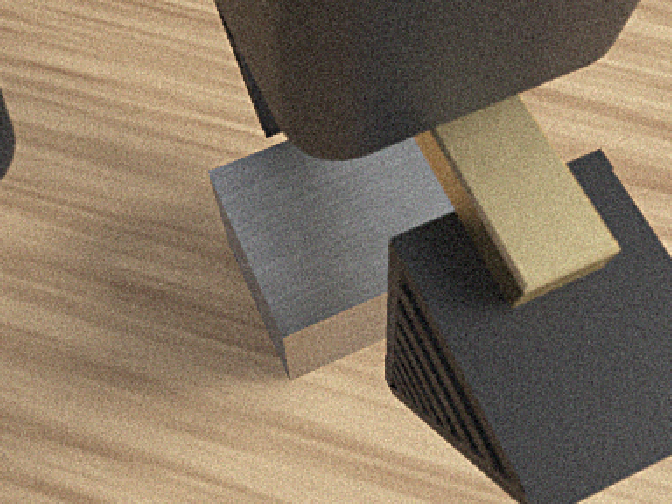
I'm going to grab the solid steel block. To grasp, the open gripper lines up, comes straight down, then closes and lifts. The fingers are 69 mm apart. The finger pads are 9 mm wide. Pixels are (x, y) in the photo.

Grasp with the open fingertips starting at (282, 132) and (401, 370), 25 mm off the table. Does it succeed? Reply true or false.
true
